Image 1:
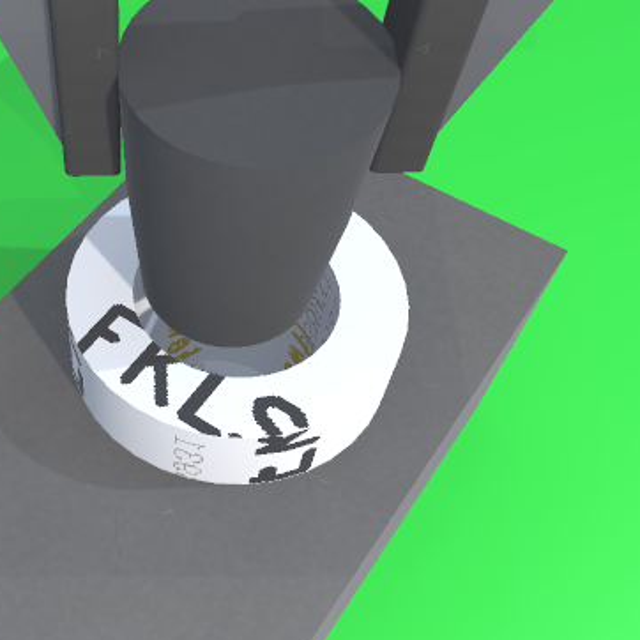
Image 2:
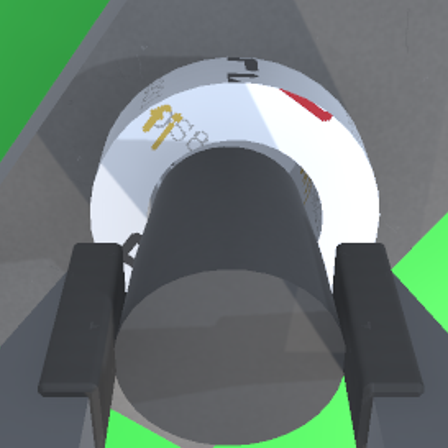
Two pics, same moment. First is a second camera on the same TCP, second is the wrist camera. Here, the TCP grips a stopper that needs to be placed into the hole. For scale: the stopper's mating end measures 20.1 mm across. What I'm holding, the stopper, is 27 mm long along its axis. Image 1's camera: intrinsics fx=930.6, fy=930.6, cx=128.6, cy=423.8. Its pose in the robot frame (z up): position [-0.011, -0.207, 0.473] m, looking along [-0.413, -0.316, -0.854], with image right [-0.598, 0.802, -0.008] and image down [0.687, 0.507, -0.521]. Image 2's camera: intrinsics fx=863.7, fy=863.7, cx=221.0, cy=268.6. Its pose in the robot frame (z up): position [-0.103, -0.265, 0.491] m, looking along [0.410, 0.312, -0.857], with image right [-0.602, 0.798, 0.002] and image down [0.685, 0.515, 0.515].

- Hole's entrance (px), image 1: x=236, y=291
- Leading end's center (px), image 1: x=227, y=274
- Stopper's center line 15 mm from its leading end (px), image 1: x=242, y=170
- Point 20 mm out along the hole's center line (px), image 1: x=258, y=136
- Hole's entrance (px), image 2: x=234, y=222
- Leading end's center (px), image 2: x=227, y=213
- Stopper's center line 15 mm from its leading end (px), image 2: x=228, y=288
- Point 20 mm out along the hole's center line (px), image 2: x=237, y=316
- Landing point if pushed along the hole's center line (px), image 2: x=227, y=210
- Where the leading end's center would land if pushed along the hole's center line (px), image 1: x=227, y=279
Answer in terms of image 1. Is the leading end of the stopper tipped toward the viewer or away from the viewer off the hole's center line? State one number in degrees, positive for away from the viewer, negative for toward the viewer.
4
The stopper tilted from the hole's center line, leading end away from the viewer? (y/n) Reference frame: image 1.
Yes
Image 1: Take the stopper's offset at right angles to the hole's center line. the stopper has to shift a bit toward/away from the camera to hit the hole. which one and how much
toward, 1.4 mm
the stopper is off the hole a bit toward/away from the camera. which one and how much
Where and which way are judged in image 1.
away, 1.4 mm
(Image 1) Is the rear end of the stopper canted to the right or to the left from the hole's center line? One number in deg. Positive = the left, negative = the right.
-1
